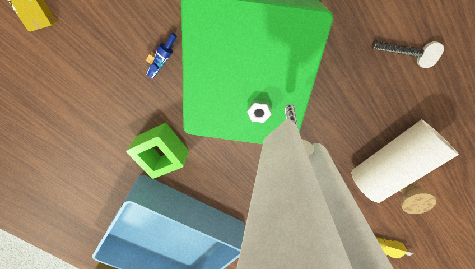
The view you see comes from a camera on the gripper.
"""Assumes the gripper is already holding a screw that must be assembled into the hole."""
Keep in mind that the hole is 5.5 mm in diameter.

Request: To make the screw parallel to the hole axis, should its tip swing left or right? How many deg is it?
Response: 0°
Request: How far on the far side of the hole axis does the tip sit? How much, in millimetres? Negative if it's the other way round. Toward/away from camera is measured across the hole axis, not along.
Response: -3.6
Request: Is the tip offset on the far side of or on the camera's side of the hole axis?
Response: Camera's side
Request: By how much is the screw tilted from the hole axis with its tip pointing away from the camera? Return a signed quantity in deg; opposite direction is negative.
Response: 1
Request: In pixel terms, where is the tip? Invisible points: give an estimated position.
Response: (289, 107)
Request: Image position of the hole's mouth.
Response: (259, 113)
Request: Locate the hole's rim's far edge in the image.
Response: (259, 117)
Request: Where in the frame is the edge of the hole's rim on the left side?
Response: (254, 113)
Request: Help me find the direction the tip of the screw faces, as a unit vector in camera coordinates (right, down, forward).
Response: [0.09, -0.57, 0.82]
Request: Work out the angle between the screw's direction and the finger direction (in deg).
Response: 1°
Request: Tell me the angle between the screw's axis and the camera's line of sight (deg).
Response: 29°
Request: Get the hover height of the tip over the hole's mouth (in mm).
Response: 2.4 mm
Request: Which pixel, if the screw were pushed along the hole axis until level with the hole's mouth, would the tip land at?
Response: (289, 105)
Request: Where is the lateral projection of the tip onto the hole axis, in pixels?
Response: (259, 115)
